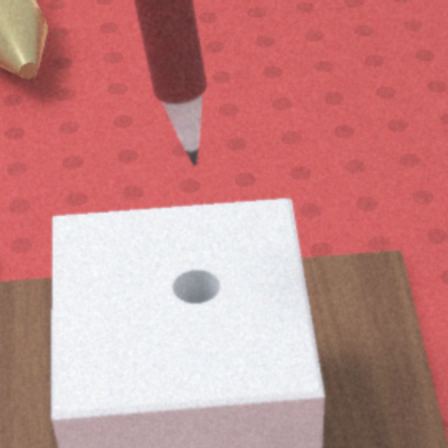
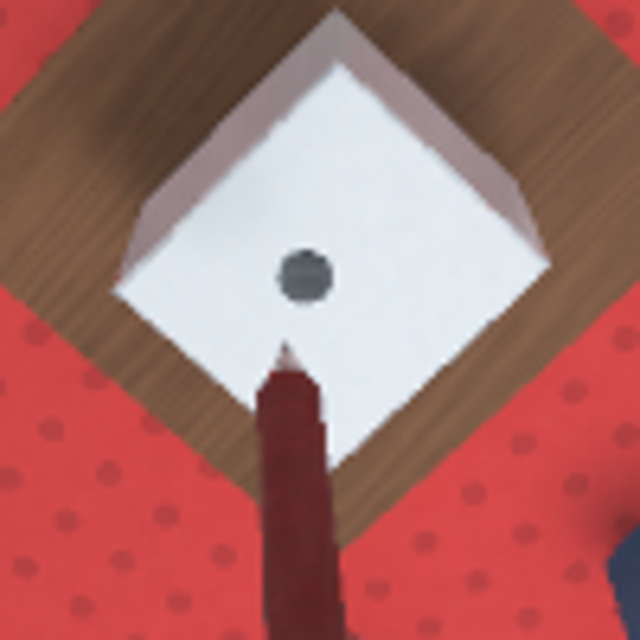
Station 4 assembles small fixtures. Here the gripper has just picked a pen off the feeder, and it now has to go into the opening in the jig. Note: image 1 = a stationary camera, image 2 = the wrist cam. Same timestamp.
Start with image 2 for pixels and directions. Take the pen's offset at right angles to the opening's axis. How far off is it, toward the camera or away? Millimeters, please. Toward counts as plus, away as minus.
-1.0 mm

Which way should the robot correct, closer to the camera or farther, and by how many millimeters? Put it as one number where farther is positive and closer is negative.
-1.0 mm

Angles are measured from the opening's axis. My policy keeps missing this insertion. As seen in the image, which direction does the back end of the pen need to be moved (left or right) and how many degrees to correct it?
Left, 3 degrees

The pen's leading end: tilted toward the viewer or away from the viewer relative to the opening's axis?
Toward

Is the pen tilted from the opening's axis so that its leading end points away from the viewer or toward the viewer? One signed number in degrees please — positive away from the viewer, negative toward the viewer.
-5

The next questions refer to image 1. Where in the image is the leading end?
(194, 164)

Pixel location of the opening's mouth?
(196, 286)

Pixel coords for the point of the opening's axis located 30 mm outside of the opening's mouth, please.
(188, 185)

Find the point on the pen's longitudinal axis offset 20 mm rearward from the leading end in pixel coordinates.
(179, 83)

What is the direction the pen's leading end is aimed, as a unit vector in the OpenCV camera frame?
[0.11, 0.59, 0.80]

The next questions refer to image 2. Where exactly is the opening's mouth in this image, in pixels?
(305, 277)

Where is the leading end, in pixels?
(285, 345)

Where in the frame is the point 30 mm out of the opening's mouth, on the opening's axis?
(303, 333)

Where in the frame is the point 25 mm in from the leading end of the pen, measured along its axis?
(290, 415)

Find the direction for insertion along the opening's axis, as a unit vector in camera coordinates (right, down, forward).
[0.00, -0.33, 0.95]

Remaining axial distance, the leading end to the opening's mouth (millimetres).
33.2 mm

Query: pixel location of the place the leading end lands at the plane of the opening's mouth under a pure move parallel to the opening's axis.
(289, 281)

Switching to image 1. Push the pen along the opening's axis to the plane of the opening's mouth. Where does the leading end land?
(202, 277)
